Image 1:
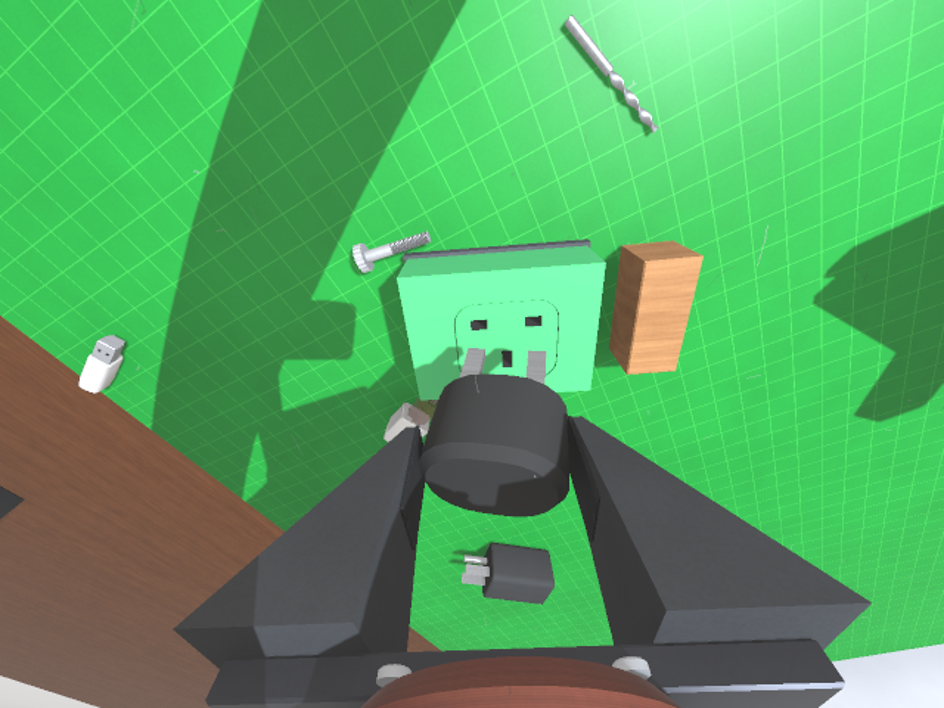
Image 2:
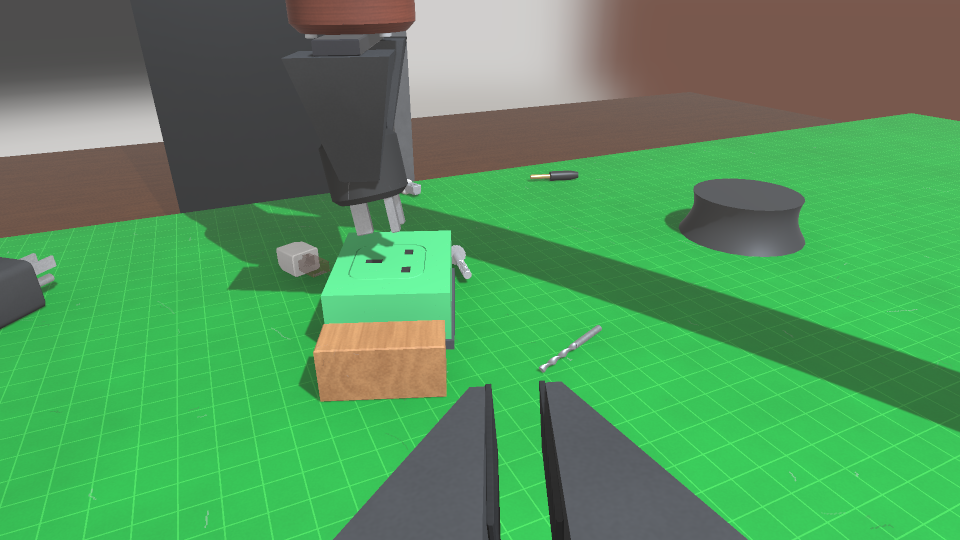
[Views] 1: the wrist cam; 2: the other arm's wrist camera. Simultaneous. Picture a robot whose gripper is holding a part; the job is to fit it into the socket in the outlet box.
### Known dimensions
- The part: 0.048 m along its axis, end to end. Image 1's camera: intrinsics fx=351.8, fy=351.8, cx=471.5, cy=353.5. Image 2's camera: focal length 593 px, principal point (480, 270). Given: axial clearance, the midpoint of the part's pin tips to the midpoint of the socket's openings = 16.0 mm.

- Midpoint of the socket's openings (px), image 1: (506, 343)
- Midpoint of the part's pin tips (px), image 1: (507, 371)
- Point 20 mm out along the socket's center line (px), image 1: (511, 370)
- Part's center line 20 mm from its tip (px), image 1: (501, 412)
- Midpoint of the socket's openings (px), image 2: (388, 260)
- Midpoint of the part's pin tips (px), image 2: (380, 231)
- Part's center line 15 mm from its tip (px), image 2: (373, 201)
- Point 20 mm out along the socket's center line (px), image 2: (385, 224)
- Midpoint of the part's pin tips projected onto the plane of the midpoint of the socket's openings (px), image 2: (383, 260)
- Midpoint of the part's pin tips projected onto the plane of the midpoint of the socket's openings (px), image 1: (504, 350)
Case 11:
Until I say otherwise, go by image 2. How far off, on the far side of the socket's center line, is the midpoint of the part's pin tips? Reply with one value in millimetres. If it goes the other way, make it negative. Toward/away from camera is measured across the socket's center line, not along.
1.5
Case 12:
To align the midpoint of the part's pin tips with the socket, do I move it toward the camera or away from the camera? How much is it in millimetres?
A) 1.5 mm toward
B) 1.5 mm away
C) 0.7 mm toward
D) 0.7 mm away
A
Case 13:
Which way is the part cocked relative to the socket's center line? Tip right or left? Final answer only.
Right
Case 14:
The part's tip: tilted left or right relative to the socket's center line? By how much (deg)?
9° right
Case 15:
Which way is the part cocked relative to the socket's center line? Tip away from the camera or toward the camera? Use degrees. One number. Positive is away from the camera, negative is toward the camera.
-13
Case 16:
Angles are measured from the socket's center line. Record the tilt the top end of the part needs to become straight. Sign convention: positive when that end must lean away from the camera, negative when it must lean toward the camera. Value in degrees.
-13°
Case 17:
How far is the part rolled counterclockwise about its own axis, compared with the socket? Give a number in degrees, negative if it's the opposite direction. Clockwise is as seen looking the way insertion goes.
0
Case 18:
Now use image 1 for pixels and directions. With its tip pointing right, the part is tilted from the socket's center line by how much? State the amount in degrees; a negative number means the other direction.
12
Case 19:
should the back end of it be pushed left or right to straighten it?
right
